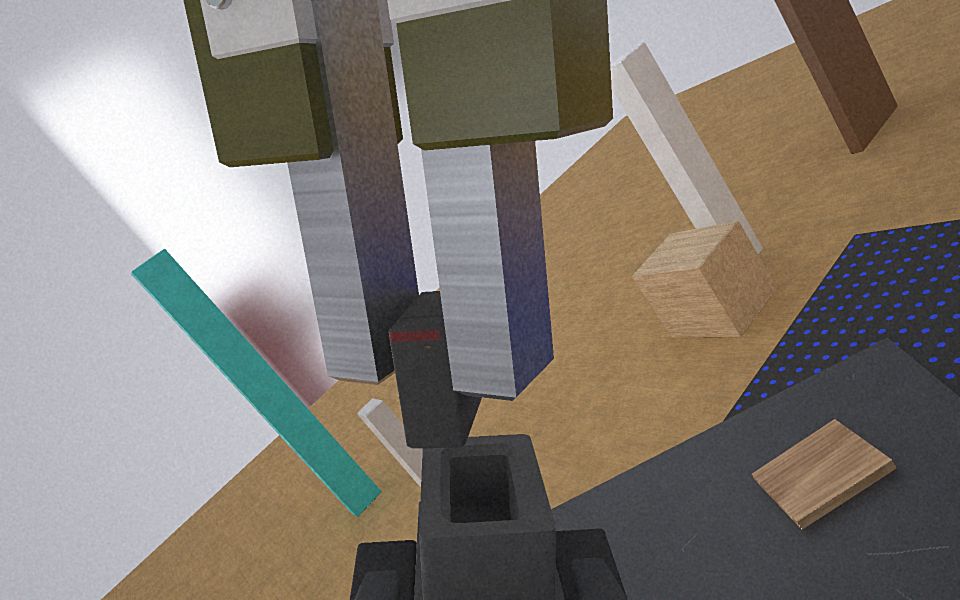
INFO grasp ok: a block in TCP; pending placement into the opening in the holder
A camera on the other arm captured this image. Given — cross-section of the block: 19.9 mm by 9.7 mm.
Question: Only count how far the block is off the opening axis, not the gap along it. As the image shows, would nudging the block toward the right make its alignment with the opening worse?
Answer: No

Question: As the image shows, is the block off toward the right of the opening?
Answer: No

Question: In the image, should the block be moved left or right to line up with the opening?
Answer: Right

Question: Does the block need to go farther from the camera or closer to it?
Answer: Closer to the camera, by 3.0 mm.

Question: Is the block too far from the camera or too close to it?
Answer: Too far from the camera, by 3.0 mm.

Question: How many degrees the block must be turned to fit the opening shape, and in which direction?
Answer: 12.7° counterclockwise

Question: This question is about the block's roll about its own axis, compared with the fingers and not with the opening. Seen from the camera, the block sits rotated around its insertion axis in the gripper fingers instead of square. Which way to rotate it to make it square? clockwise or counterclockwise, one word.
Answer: clockwise

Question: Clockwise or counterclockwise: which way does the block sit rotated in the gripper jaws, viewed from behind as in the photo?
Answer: Counterclockwise

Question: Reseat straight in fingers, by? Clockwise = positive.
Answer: +18.4°

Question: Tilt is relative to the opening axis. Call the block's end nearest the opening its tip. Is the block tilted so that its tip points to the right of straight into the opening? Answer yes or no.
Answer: yes
